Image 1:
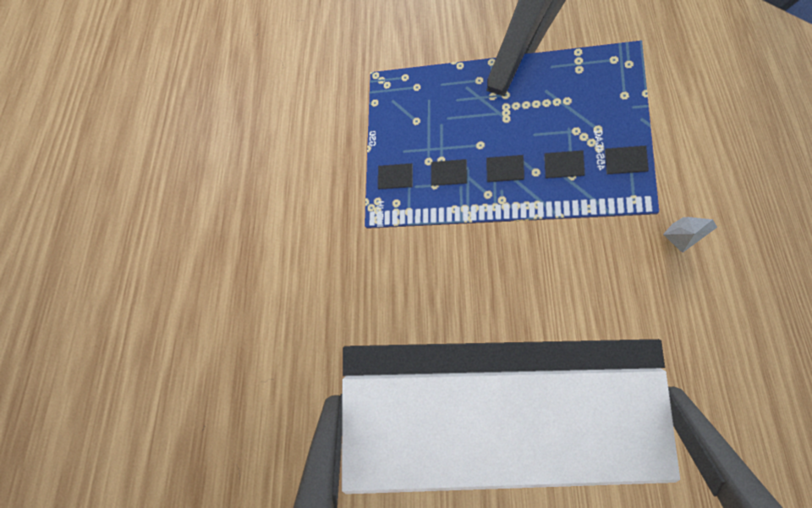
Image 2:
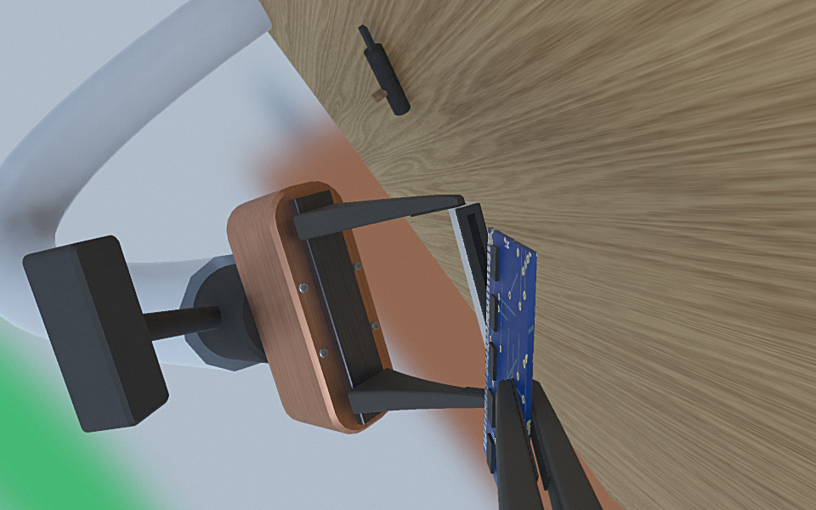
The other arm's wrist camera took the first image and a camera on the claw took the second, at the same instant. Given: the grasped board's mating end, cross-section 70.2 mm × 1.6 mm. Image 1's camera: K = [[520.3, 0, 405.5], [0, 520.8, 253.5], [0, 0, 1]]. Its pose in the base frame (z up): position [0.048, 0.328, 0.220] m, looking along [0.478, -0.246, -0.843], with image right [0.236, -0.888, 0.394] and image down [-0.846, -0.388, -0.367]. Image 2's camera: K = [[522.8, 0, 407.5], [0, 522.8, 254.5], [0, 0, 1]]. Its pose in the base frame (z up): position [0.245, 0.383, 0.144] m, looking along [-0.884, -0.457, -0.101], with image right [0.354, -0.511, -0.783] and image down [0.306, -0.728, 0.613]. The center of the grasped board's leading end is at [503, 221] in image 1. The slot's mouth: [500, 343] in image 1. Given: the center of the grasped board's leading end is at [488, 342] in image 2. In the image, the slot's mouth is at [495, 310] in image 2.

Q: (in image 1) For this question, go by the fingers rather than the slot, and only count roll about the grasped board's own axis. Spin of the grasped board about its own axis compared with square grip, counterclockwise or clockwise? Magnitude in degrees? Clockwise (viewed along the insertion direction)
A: 0.0°

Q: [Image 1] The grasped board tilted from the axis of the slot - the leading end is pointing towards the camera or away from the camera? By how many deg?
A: Towards, 0.8°

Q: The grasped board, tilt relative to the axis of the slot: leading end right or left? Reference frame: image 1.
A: Left

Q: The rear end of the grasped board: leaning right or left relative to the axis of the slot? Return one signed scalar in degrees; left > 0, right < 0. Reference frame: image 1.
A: -2.2

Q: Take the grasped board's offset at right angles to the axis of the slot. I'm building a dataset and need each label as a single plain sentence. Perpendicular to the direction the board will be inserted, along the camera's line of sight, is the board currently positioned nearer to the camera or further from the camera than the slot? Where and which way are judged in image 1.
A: It is positioned nearer to the camera.

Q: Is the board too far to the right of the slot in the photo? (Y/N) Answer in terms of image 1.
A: Y

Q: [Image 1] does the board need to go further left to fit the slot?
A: yes

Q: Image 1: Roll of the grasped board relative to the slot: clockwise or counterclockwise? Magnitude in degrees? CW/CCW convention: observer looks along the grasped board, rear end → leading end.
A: Clockwise, 15.2°

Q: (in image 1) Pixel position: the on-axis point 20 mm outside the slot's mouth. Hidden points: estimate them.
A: [495, 263]

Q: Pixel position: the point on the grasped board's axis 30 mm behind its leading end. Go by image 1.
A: [500, 109]

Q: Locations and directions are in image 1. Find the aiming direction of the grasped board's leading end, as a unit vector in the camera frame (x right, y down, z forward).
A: [-0.02, 0.97, -0.23]

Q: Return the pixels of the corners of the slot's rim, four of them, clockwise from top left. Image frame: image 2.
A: [466, 215], [474, 213], [523, 399], [515, 401]

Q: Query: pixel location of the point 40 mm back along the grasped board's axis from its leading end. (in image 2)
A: [522, 399]

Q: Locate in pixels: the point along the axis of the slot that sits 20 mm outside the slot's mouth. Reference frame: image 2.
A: [508, 324]

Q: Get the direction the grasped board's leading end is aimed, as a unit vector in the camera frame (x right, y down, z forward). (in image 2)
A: [-0.05, -0.17, 0.98]

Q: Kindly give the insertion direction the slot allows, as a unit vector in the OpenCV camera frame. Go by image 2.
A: [-0.03, -0.13, 0.99]

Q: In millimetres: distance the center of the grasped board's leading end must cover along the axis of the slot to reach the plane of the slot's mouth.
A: 28.8 mm

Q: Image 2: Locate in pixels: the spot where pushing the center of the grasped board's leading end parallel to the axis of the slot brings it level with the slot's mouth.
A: [473, 318]

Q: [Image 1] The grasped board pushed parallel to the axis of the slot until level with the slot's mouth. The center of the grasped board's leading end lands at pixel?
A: [511, 340]

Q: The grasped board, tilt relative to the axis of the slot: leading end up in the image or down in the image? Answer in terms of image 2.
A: Up
